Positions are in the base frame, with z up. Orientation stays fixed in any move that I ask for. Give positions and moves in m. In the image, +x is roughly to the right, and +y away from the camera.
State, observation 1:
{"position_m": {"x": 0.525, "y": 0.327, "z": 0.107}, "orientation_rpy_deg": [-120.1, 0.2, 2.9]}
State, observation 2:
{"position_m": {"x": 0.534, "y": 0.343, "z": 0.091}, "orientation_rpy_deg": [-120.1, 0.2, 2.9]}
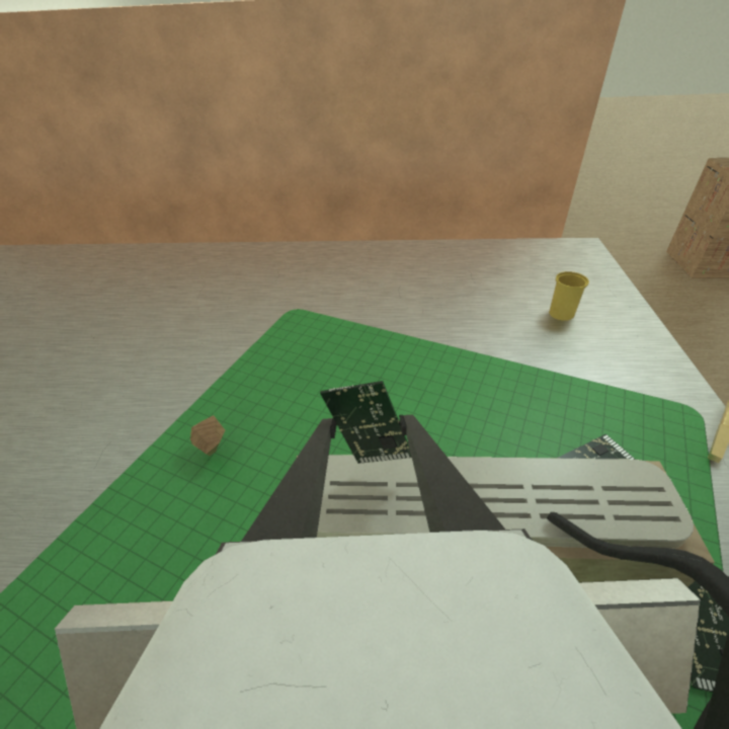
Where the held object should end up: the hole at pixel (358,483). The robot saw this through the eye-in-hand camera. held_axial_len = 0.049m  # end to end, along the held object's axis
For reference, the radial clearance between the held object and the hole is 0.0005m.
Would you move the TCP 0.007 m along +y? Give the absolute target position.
{"x": 0.534, "y": 0.350, "z": 0.091}
